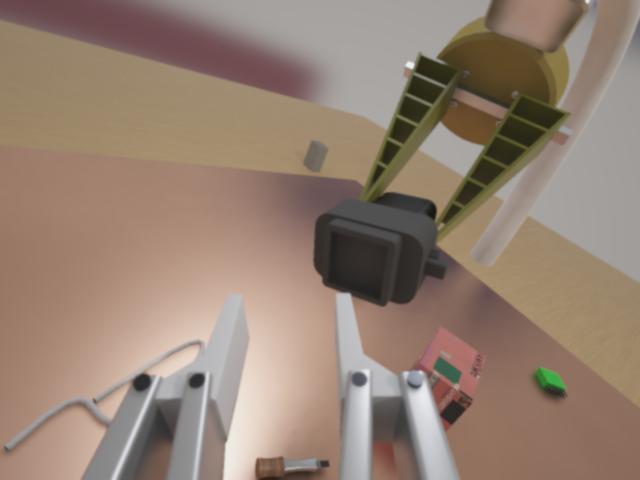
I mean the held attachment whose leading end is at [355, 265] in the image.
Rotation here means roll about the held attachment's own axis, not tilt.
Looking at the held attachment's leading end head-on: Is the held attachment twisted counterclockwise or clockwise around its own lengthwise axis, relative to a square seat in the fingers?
Counterclockwise
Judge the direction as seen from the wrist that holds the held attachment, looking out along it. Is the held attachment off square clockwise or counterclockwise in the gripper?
Clockwise
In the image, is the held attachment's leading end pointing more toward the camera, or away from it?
Toward
